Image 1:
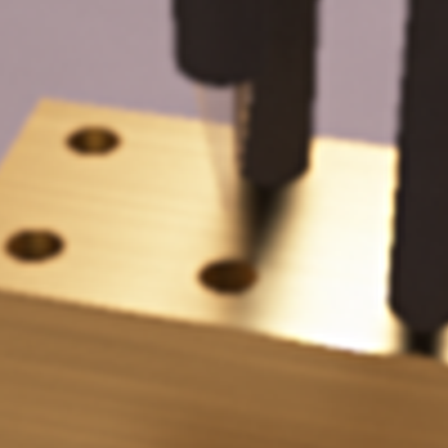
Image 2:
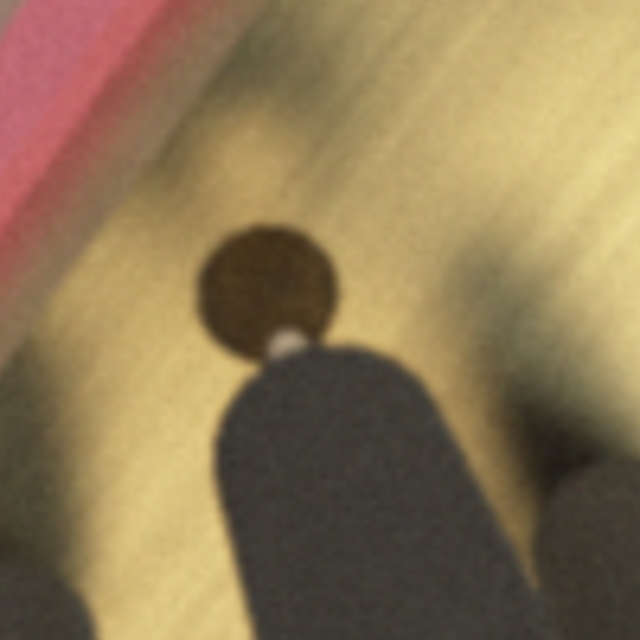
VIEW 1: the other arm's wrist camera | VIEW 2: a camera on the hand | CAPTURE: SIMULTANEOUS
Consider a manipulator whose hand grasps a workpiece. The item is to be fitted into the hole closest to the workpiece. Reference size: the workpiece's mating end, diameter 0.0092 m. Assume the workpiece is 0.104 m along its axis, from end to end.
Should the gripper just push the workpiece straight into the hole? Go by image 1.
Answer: Yes. It's lined up and straight, so guide it straight in.
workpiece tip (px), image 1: [226, 210]
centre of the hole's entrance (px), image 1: [227, 276]
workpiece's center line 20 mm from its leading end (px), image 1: [222, 98]
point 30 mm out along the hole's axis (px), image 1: [228, 115]
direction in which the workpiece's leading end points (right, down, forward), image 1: [0.00, 0.71, 0.70]
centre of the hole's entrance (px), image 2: [267, 295]
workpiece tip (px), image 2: [286, 344]
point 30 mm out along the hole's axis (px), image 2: [299, 424]
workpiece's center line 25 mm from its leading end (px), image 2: [327, 452]
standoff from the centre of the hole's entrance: 0.0124 m
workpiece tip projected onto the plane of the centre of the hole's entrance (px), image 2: [274, 295]
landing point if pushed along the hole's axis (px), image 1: [226, 274]
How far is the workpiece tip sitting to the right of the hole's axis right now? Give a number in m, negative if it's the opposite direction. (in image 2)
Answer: 0.0005
